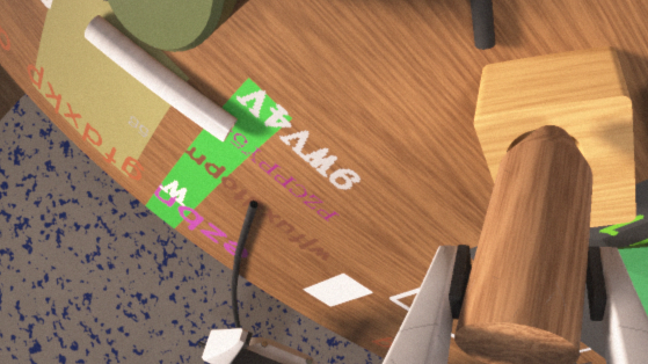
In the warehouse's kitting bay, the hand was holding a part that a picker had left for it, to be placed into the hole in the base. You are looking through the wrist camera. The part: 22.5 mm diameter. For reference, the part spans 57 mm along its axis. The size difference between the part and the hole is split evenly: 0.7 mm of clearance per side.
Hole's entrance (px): [545, 159]
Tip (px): [551, 140]
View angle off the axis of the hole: 43 degrees
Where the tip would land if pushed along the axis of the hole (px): [550, 116]
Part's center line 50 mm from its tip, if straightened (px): [558, 317]
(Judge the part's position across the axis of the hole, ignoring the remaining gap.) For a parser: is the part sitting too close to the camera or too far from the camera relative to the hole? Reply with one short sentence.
It is too close to the camera.
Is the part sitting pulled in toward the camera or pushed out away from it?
Pulled in toward the camera, 16 mm.
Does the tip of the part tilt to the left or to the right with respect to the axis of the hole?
Right
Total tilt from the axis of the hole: 8 degrees
